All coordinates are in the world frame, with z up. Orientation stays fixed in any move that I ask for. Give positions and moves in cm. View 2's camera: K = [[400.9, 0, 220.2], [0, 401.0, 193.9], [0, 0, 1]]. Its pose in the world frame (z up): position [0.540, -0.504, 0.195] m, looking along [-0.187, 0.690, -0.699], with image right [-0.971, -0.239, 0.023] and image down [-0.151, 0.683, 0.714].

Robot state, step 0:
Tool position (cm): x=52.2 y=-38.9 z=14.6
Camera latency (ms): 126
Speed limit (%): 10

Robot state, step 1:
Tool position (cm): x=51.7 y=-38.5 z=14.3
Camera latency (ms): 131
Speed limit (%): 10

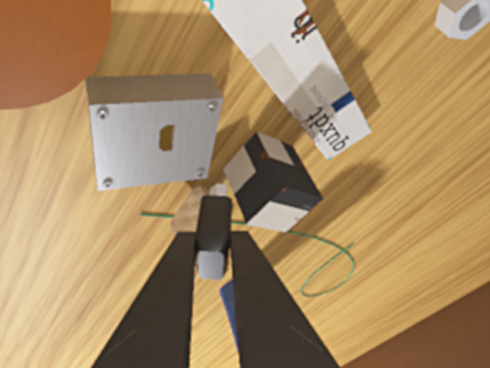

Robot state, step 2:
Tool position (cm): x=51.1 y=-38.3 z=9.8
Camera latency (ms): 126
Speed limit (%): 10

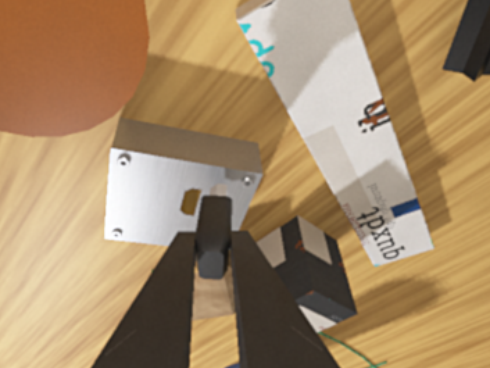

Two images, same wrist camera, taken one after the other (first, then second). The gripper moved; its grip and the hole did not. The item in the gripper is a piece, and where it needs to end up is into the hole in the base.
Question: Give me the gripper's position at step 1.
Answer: x=51.7 y=-38.5 z=14.3
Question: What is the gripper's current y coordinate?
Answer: -38.3 cm
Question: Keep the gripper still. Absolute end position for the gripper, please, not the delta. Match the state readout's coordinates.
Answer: x=51.1 y=-38.3 z=9.8
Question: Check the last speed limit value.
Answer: 10%
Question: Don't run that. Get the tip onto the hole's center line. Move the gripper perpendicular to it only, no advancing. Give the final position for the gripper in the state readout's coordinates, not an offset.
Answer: x=52.1 y=-37.0 z=9.8
